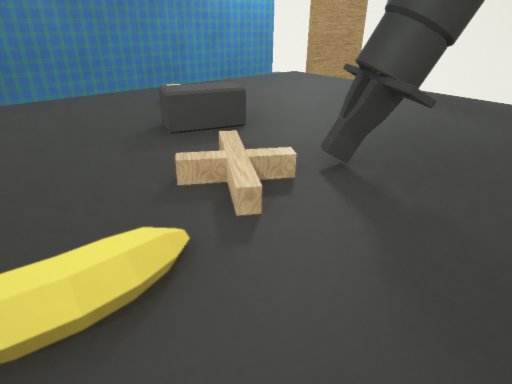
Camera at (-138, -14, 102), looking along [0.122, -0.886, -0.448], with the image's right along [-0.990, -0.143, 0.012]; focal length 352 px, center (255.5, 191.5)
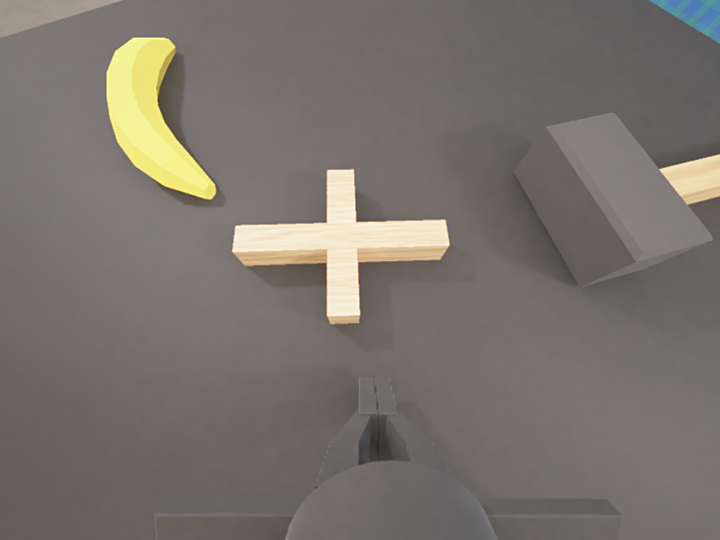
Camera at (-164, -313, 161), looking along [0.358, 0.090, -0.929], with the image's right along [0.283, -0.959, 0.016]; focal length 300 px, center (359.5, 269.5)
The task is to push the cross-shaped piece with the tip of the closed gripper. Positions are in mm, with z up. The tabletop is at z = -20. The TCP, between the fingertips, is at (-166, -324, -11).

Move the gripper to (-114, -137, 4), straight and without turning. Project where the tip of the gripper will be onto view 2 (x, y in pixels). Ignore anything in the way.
(98, 212)

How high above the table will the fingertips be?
24 mm

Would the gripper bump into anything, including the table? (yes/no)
no
